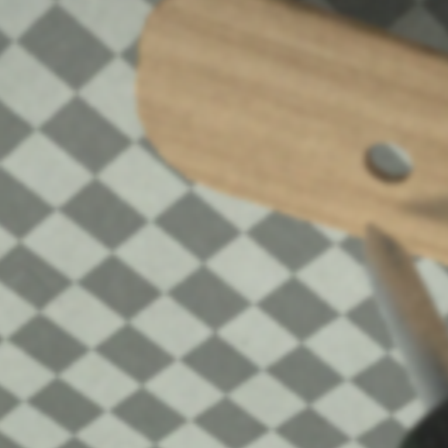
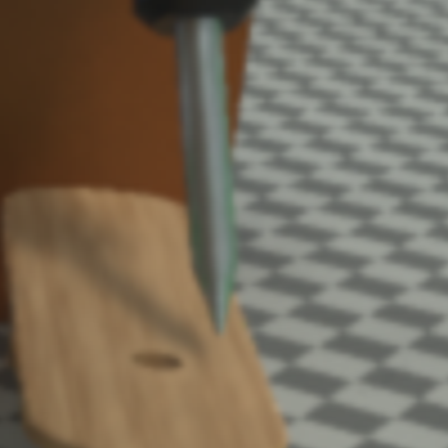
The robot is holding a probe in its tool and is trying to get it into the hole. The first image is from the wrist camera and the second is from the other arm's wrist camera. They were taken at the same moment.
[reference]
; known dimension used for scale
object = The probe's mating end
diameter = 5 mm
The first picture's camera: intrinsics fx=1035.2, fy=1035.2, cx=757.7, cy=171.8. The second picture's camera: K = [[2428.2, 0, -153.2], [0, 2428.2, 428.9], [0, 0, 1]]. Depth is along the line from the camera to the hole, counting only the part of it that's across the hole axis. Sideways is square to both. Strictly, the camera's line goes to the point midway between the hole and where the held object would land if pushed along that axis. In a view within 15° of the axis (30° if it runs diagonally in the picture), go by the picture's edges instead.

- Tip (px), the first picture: (369, 224)
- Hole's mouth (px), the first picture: (388, 163)
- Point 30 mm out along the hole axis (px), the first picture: (272, 340)
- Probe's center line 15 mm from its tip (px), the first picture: (406, 304)
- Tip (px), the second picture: (219, 334)
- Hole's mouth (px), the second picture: (157, 360)
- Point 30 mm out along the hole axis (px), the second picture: (195, 81)
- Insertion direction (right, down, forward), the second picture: [-0.08, 0.93, 0.37]
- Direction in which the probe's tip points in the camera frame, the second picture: [0.05, 0.98, -0.17]
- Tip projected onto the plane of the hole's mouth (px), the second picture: (214, 364)
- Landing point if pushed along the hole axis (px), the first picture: (379, 207)
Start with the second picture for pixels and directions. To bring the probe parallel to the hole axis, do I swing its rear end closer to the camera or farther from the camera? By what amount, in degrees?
31° closer
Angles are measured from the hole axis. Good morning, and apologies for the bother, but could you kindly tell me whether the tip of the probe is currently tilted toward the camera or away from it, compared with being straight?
Toward
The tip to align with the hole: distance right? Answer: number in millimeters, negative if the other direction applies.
-6
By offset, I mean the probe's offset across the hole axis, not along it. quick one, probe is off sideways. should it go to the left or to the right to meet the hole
to the left
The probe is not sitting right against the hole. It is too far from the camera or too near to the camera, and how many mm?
Too far from the camera, by 1 mm.
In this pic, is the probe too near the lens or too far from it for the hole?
Too far
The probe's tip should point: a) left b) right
a
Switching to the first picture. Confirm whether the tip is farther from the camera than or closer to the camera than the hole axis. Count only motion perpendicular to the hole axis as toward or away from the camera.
Farther
